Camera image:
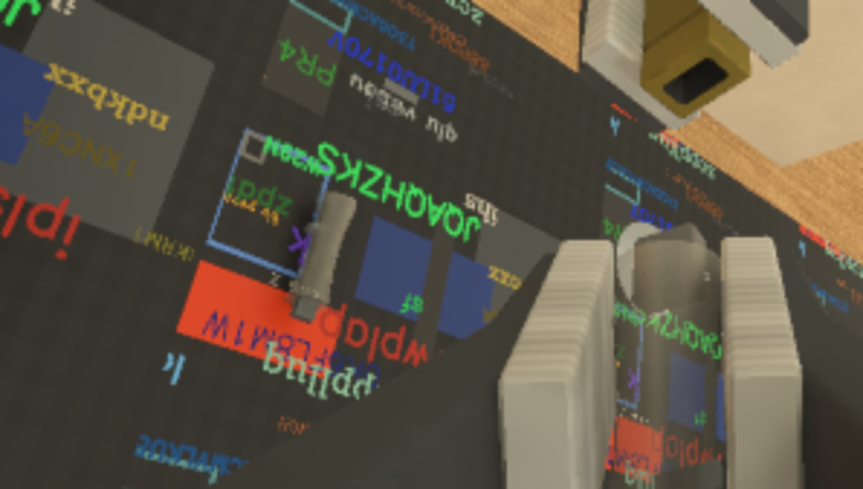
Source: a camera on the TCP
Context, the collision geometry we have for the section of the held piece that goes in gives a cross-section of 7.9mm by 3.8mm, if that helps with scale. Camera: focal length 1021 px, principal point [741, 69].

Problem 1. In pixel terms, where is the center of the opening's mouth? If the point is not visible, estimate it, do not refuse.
[695, 81]
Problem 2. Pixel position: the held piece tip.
[669, 239]
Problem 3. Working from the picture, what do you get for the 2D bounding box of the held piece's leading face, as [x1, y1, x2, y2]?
[633, 221, 705, 256]
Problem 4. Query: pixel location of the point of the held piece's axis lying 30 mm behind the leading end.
[664, 474]
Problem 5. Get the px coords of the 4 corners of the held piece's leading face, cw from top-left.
[633, 239], [692, 221], [705, 239], [647, 256]
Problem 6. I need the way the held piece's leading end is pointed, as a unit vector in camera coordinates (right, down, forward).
[-0.04, -0.66, 0.75]
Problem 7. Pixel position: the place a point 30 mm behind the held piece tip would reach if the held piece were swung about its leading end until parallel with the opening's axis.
[664, 474]
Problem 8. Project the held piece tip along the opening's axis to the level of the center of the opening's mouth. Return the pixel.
[673, 95]
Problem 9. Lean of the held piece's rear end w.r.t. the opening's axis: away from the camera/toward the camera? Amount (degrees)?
0°
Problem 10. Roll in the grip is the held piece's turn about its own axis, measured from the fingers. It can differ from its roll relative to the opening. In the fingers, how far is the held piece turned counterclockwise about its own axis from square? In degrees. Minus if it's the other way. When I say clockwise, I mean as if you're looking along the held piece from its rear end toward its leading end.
+23
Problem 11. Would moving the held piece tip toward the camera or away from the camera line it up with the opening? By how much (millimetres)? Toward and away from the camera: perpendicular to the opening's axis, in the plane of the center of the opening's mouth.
toward, 3 mm
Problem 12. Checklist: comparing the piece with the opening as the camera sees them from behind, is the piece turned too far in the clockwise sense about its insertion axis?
Yes
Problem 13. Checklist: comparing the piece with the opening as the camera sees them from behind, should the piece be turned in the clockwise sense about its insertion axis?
No
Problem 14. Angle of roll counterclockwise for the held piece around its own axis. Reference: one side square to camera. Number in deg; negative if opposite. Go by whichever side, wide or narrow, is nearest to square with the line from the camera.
+26
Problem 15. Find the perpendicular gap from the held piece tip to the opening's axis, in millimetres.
4 mm
